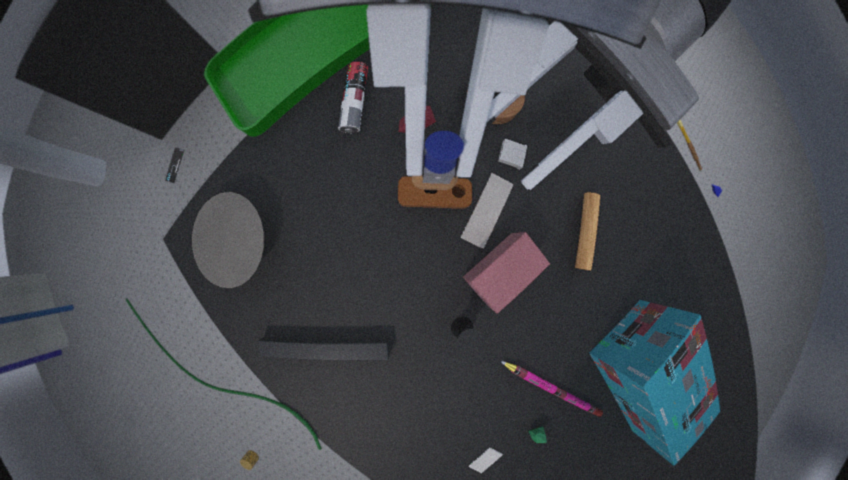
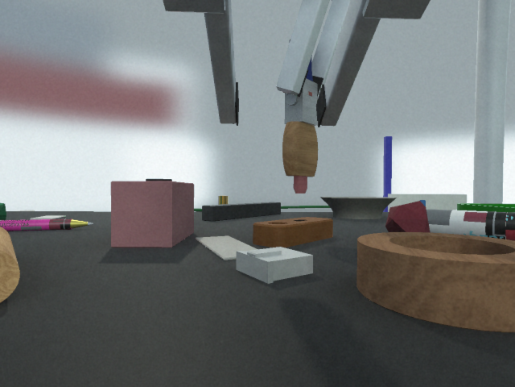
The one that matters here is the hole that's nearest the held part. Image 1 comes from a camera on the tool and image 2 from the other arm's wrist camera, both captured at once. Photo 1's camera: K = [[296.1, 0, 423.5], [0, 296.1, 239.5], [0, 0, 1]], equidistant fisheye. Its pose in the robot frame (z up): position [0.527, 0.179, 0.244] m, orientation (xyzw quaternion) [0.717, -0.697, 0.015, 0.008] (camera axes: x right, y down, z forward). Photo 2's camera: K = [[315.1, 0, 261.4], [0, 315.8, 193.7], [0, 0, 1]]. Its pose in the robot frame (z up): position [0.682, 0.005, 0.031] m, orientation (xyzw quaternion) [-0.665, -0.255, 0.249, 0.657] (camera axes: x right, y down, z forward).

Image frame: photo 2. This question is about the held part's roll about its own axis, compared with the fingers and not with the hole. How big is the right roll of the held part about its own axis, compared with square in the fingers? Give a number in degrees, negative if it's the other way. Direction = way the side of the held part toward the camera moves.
-1
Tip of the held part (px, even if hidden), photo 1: [432, 186]
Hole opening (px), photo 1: [430, 190]
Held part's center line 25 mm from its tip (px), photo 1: [434, 178]
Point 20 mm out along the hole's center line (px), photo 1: [432, 185]
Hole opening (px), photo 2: [300, 220]
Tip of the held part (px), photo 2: [300, 193]
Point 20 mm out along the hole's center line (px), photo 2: [300, 188]
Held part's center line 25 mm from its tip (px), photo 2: [300, 153]
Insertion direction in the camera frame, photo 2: [0.00, 1.00, 0.01]
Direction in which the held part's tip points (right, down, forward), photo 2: [-0.01, 1.00, 0.01]
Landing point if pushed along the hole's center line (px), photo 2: [300, 220]
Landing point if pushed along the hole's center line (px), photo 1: [430, 190]
